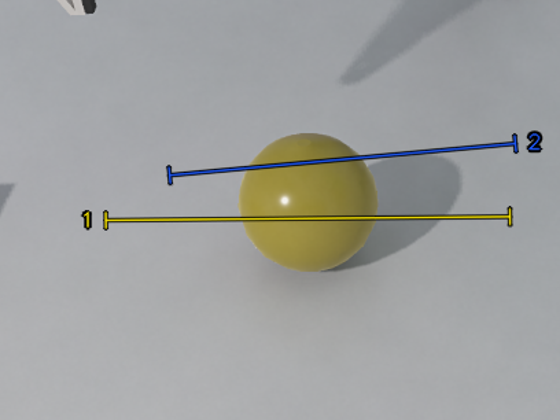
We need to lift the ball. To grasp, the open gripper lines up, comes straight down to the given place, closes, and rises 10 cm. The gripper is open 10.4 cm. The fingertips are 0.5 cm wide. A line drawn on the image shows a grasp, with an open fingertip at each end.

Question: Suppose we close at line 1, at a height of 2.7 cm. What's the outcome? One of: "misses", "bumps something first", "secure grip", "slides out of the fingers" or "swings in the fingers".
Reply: slides out of the fingers
